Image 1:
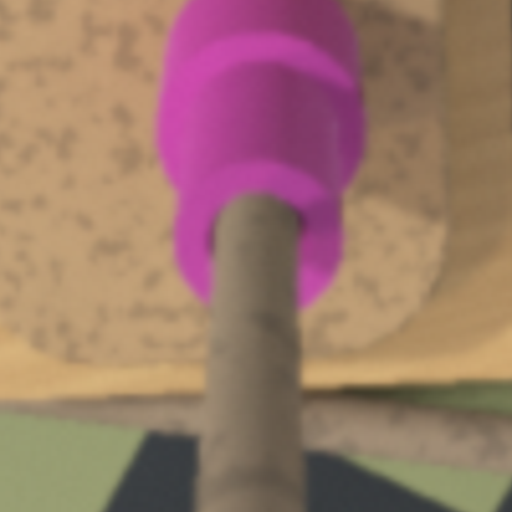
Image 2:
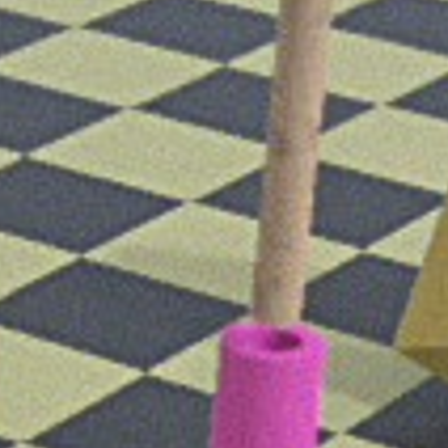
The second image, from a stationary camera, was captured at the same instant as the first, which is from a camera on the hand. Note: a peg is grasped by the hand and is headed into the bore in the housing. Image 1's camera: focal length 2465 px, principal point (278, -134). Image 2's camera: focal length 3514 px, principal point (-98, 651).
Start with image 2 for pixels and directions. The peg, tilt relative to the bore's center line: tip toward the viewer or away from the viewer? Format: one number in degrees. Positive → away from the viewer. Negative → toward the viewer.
1
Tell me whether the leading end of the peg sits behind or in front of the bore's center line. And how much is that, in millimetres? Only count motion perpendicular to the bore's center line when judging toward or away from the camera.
2 mm in front
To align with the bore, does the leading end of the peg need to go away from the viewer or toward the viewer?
Away
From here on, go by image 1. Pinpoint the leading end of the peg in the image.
(257, 230)
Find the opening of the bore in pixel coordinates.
(258, 241)
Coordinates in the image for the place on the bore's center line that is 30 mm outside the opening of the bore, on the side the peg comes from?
(254, 479)
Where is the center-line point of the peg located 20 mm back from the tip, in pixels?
(253, 372)
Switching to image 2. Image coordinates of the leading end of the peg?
(274, 317)
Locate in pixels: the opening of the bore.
(272, 339)
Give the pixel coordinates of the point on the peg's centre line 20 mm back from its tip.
(293, 127)
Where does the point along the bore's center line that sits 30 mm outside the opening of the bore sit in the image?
(300, 53)
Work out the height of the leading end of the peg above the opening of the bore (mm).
3
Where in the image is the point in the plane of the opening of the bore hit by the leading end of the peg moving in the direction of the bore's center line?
(271, 347)
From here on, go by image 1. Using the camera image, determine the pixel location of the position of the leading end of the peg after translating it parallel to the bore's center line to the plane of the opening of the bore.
(257, 209)
